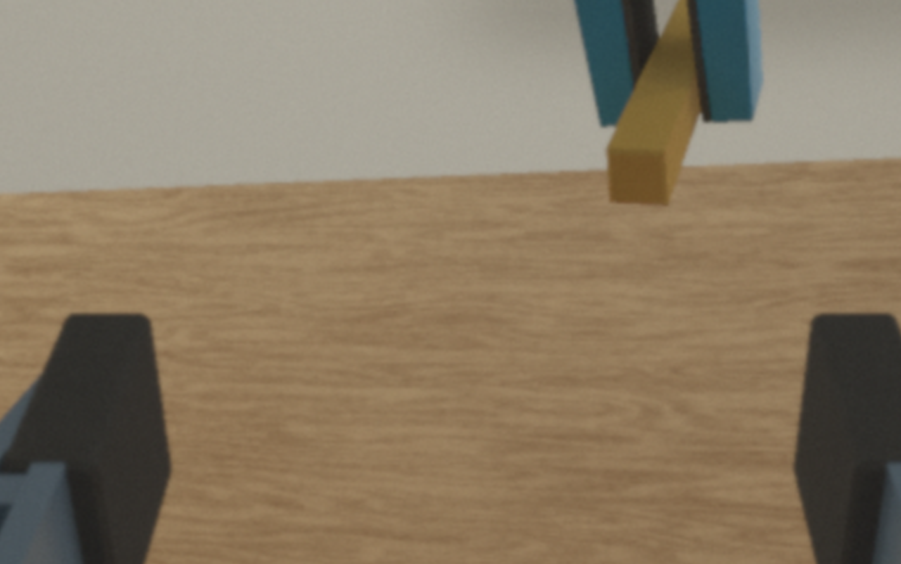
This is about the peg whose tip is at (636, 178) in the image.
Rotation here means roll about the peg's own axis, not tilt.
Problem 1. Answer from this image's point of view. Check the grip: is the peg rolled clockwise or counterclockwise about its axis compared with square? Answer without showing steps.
Clockwise
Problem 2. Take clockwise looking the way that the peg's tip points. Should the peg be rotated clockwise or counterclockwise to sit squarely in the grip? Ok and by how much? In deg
Clockwise, 5°
